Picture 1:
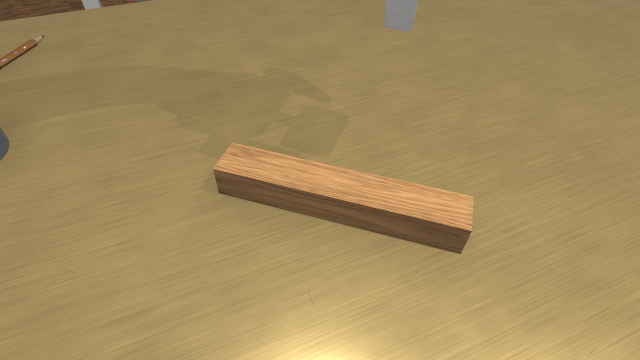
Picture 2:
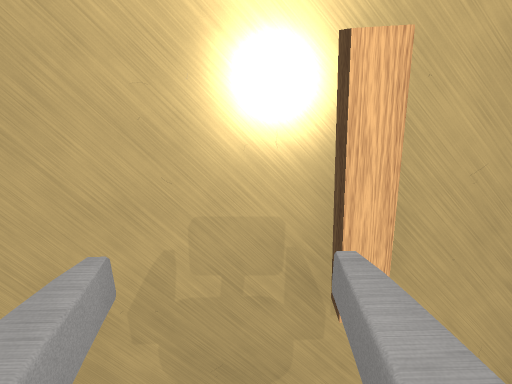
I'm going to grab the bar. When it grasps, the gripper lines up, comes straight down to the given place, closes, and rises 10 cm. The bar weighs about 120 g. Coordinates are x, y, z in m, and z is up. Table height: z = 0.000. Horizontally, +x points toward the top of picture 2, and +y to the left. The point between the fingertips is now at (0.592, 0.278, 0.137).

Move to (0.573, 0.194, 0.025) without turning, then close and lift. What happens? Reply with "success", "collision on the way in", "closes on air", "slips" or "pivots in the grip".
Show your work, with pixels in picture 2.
Open fingertips: (305, 198) and (420, 196)
Their height above the table: 0.025 m
Way in: clear.
The fingers overlap it by 0.004 m from their tips.
Width at the pads: 0.034 m
Once gripped, the pads press on it head-on.
Weight: about 120 g
Center of mass: (364, 189), 0.002 m horizontally from the middle of where it's gripped
The pads can hold that.
Answer: success
